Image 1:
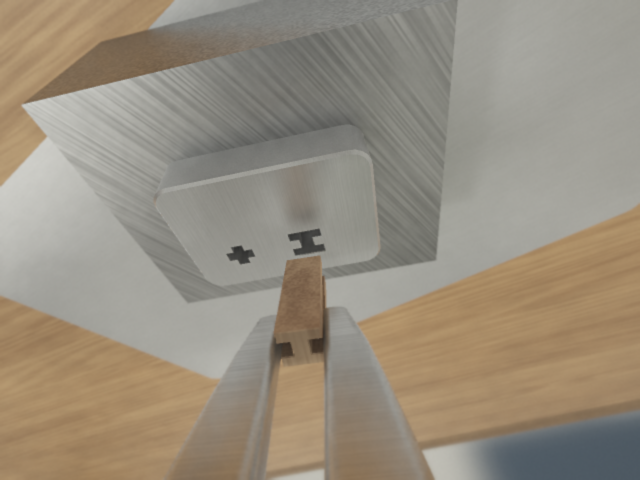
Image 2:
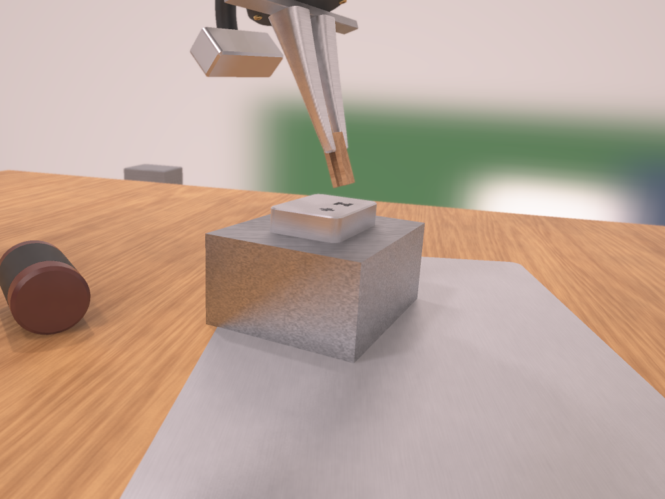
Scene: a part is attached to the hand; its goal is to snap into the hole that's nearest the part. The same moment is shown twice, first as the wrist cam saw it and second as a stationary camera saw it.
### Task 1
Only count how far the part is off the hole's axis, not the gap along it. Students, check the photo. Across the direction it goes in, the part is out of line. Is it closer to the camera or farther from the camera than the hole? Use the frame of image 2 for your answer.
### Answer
Closer

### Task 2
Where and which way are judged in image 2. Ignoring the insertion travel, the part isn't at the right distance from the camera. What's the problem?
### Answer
It's too close to the camera.

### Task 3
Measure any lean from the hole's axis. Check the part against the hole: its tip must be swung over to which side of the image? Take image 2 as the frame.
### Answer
Left

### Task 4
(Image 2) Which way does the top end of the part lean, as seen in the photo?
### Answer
Left

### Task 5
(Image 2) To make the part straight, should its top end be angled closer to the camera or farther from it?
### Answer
It should be angled closer to the camera.
